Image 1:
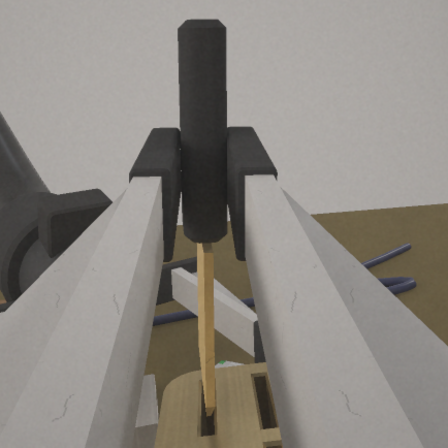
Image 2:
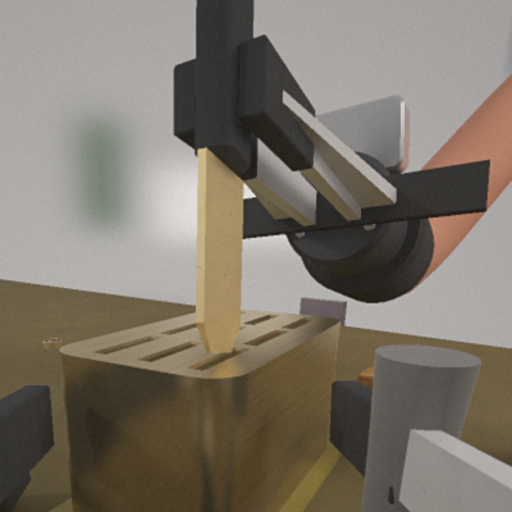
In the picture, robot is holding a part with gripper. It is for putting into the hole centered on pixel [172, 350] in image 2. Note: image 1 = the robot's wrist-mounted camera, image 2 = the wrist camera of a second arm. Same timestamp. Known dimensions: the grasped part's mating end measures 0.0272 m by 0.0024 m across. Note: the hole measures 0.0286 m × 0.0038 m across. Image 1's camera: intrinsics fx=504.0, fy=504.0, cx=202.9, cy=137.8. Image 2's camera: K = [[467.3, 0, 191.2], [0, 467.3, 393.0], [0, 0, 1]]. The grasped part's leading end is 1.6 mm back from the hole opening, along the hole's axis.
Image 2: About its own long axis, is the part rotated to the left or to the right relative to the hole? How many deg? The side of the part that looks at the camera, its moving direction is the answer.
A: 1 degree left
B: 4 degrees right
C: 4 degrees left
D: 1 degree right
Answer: B
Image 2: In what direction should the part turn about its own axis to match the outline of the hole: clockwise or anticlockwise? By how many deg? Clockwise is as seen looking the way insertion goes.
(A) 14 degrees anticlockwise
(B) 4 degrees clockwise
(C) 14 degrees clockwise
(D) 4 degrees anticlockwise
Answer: B
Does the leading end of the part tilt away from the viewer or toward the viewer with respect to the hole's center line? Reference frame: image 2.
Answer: Toward
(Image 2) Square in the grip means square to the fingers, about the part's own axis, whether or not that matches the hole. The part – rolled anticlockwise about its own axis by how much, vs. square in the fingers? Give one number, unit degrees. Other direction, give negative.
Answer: 4
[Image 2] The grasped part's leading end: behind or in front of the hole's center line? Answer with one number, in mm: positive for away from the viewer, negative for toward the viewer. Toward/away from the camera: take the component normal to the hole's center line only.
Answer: -9
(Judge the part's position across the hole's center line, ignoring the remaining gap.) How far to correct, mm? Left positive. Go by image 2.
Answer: 14 mm
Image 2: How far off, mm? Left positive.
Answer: -14 mm
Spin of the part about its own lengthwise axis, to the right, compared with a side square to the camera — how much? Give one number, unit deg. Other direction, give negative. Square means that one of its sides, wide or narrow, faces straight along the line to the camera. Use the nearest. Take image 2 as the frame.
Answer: -23
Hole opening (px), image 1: (264, 397)
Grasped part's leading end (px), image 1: (206, 397)
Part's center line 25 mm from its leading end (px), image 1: (205, 319)
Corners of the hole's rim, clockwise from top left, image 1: (253, 374), (264, 373), (277, 425), (263, 427)
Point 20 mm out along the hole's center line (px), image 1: (255, 329)
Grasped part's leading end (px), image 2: (219, 352)
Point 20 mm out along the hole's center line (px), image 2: (172, 284)
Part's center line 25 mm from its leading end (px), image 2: (221, 264)
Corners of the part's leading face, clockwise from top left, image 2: (206, 353), (227, 352), (230, 352), (210, 353)
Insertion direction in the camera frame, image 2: [-0.01, 0.95, 0.32]
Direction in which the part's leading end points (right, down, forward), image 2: [-0.01, 0.99, 0.11]
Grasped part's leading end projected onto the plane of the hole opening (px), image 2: (219, 358)
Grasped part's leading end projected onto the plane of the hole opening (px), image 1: (207, 402)
